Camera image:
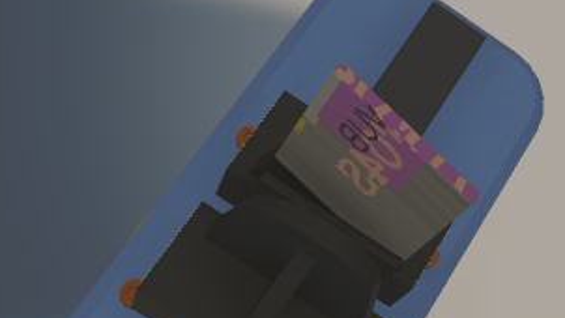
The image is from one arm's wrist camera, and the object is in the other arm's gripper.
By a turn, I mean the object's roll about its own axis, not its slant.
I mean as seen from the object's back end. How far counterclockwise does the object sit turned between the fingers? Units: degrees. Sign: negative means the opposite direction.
+10
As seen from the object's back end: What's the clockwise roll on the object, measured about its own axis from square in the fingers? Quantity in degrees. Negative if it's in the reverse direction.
-10
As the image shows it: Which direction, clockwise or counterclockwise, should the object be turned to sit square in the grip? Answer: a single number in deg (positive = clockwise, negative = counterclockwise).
-10
